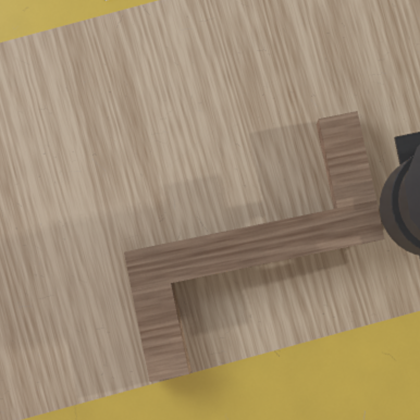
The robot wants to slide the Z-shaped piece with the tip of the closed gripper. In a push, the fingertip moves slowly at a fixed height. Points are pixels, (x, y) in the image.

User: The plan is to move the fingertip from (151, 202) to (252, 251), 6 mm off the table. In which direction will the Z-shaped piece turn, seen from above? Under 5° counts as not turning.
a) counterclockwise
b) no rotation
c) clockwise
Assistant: a
